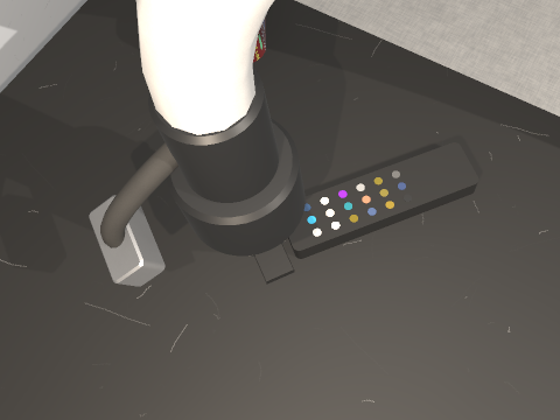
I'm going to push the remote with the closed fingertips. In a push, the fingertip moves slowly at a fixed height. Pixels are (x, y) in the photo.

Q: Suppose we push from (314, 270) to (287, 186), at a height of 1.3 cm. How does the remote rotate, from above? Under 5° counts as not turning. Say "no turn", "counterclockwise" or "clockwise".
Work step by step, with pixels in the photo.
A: In the photo, it goes mostly up.
The center of mass is at (379, 199).
The push's line passes left of the center of mass.
Pushing up, left of the center of mass, turns it clockwise.
Answer: clockwise
